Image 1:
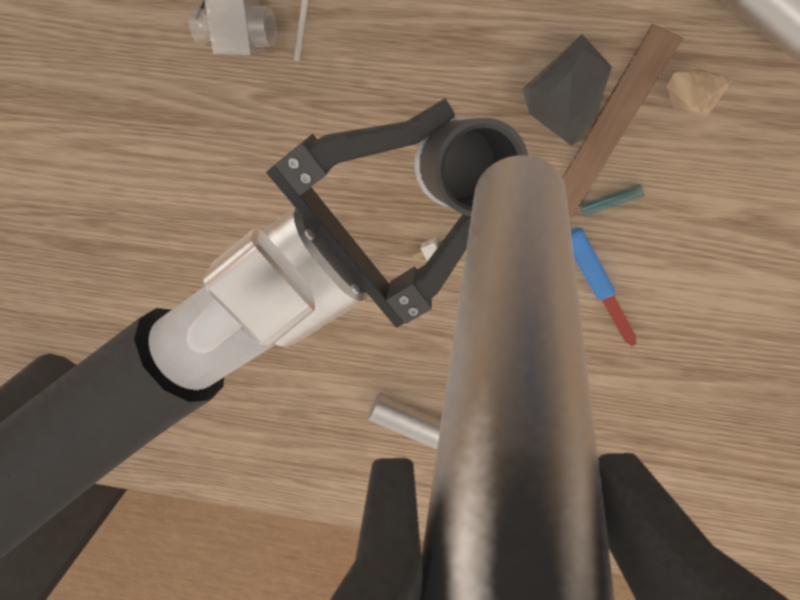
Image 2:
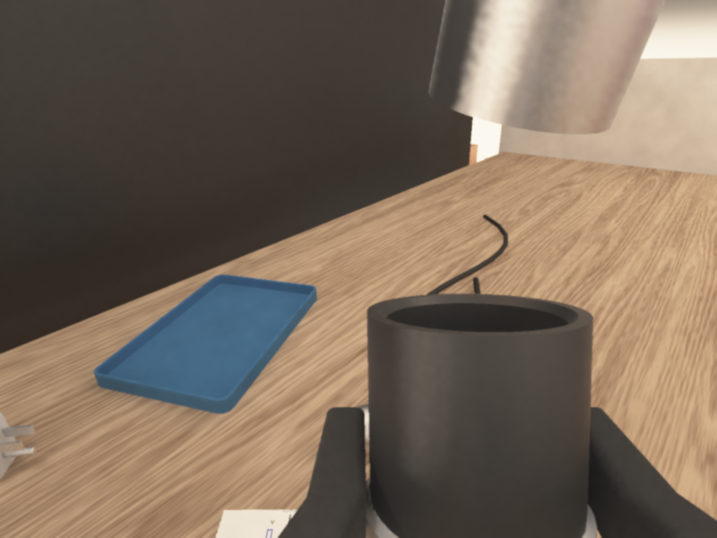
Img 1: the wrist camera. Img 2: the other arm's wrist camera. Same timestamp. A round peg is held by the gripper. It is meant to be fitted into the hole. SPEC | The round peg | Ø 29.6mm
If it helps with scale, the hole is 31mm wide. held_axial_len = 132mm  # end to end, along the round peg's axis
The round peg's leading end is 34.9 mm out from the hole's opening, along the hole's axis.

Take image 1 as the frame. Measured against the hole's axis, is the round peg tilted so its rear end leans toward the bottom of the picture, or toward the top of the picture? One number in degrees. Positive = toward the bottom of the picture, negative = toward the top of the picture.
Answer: 27.4
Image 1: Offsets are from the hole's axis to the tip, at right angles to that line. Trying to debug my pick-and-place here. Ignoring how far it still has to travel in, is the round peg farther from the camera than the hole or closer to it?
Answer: Farther
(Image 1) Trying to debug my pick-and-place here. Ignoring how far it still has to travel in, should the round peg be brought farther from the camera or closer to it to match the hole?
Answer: Closer
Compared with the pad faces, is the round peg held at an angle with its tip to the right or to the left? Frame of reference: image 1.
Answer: Right
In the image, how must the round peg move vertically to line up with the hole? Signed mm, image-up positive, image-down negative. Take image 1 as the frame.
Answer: +5.8 mm
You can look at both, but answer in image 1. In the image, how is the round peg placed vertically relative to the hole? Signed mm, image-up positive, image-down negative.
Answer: -5.8 mm
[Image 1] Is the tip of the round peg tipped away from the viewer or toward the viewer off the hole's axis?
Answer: Away
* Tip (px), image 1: (519, 197)
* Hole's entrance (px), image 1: (482, 169)
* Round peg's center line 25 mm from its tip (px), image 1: (518, 240)
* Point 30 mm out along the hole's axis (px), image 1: (509, 175)
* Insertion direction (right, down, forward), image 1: [-0.15, -0.32, 0.94]
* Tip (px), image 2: (516, 104)
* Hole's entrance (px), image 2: (472, 309)
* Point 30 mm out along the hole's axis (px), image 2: (473, 138)
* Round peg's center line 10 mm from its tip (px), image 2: (536, 37)
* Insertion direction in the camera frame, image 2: [0.02, 1.00, 0.09]
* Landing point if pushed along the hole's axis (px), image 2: (513, 311)
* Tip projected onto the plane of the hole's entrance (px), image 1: (486, 186)
